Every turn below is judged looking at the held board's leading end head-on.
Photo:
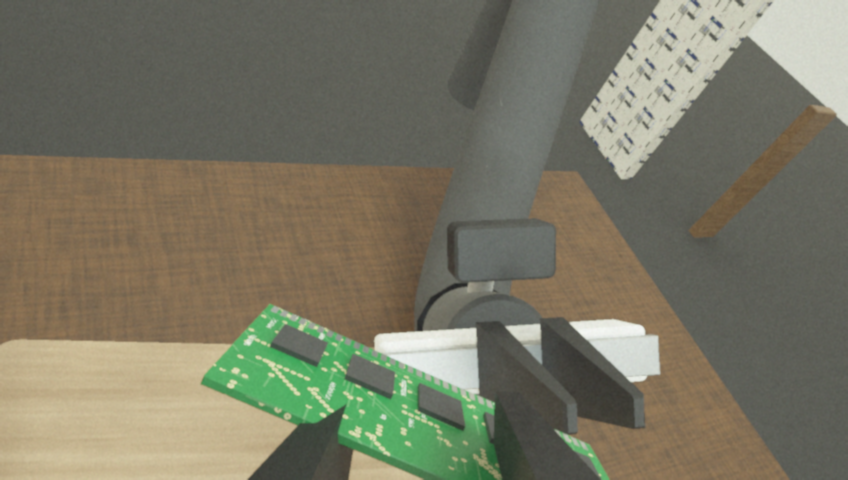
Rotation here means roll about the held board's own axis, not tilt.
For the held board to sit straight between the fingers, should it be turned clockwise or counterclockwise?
Clockwise
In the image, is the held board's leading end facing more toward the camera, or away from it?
Away
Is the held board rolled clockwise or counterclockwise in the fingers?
Counterclockwise
